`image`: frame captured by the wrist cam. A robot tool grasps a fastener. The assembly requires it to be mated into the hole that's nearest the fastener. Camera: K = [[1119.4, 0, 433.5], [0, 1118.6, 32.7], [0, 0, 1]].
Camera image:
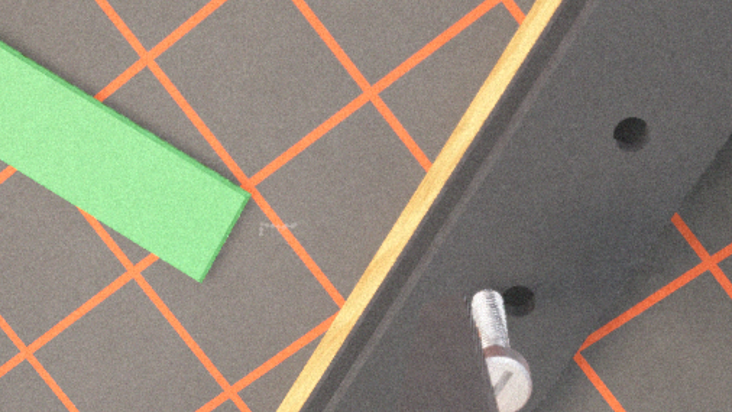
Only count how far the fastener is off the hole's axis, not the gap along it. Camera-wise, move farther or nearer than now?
Farther
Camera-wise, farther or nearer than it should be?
Nearer
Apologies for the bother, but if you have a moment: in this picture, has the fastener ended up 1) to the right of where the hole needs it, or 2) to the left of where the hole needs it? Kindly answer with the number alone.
2
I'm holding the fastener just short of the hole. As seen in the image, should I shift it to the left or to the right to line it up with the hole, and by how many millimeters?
To the right, 3.8 mm
